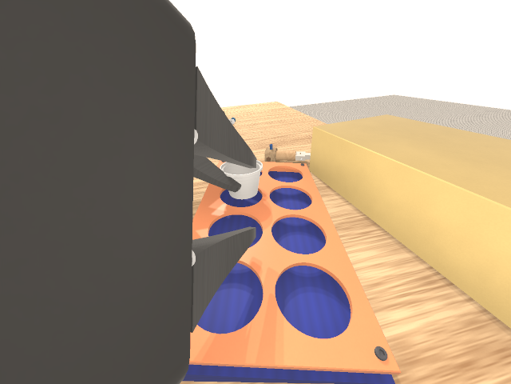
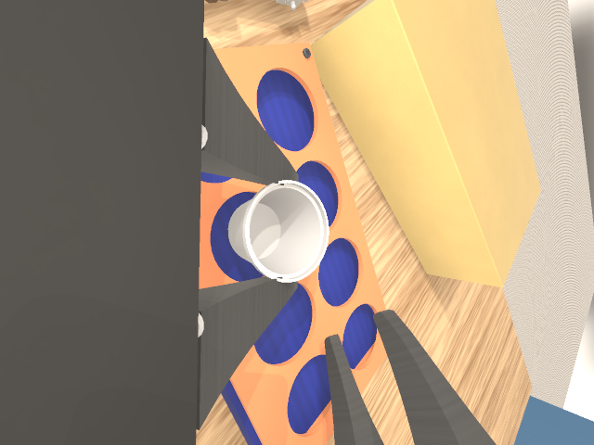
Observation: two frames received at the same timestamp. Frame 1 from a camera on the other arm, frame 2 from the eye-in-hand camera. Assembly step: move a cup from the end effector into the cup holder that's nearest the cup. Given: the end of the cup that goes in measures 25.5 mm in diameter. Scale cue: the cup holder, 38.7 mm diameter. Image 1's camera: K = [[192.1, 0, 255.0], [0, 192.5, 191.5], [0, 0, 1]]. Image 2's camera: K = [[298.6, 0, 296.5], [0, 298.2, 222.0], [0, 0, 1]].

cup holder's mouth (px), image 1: [241, 194]
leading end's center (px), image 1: [243, 191]
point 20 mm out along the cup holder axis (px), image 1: [241, 174]
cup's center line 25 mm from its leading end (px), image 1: [241, 166]
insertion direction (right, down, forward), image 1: [-0.04, 0.84, 0.55]
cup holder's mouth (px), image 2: [252, 236]
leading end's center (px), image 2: [256, 230]
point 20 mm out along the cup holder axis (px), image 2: [283, 238]
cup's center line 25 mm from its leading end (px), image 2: [291, 231]
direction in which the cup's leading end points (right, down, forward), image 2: [-0.60, 0.02, 0.80]
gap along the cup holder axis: 1 mm
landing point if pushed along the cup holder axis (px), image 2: [254, 230]
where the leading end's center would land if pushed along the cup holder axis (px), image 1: [243, 193]
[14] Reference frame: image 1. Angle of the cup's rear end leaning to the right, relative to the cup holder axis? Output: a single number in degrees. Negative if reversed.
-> -5
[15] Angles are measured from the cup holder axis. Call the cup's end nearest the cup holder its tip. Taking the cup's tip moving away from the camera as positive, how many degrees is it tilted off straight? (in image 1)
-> -3°
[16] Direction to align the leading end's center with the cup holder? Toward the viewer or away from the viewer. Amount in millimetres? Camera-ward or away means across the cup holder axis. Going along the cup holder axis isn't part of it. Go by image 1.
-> toward, 2 mm
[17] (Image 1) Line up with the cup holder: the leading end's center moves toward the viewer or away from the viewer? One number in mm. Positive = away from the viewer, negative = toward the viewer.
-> -2
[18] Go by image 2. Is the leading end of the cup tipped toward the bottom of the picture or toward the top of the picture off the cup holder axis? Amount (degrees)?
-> 0°
